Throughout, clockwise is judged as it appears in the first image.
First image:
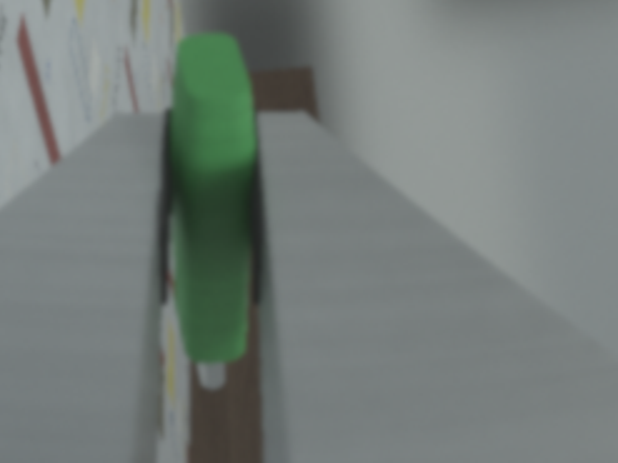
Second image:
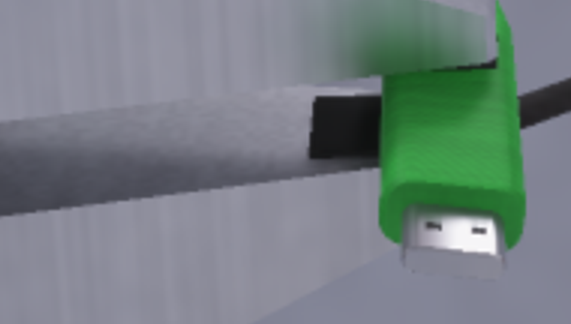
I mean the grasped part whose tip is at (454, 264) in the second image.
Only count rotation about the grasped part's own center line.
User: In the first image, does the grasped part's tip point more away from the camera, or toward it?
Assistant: Away
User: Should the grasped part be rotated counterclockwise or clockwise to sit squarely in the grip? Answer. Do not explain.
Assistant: Clockwise
